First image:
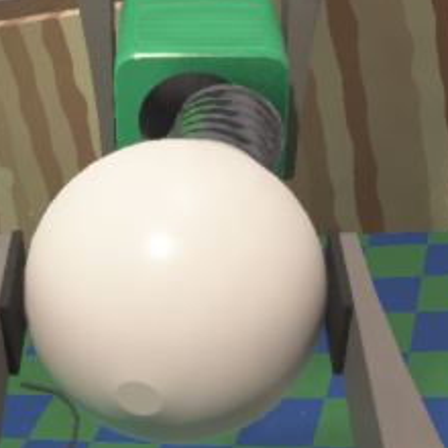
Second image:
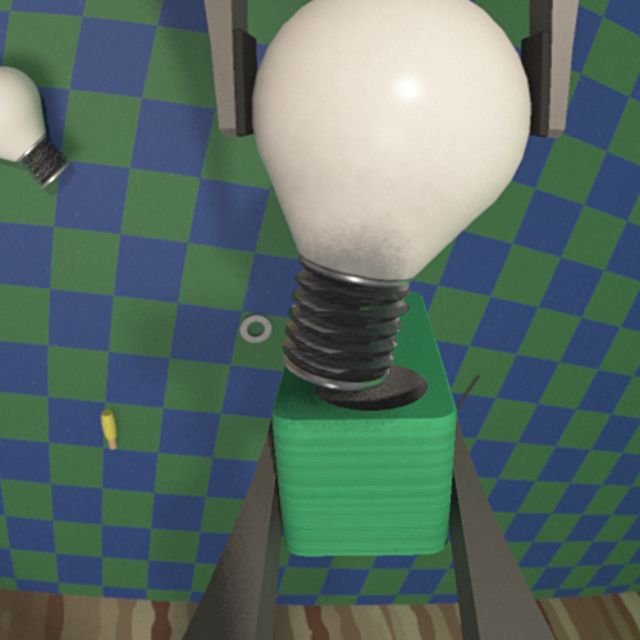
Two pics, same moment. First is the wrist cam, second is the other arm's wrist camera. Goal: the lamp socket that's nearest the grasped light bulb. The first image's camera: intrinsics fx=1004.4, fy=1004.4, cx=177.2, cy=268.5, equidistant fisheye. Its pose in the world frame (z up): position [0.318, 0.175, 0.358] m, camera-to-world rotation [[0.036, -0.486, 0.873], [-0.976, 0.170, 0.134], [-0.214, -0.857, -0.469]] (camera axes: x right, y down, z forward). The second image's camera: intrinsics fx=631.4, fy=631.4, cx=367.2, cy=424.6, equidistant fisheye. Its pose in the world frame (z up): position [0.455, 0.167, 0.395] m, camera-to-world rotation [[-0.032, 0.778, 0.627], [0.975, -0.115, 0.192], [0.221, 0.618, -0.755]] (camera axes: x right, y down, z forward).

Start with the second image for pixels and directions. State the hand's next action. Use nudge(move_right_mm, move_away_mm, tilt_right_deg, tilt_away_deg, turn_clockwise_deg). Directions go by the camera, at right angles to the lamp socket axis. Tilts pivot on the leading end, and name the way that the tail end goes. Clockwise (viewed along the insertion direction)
nudge(8.4, 0.5, -13, 0, 0)
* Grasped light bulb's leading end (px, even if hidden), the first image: x=231, y=129
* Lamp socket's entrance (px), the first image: x=194, y=121
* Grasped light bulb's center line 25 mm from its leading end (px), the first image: x=210, y=189
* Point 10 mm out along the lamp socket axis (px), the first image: x=195, y=143
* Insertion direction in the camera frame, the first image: [0.00, -0.63, 0.77]
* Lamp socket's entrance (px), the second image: x=371, y=384
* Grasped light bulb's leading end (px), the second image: x=334, y=367
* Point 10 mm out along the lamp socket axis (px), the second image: x=370, y=345
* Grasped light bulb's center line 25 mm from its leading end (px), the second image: x=356, y=264
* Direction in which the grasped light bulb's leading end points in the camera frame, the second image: [-0.21, 0.86, 0.47]
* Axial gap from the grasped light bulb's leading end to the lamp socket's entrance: 5 mm
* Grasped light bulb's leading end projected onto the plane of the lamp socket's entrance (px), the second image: x=335, y=386
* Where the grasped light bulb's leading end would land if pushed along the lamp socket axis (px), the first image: x=230, y=119
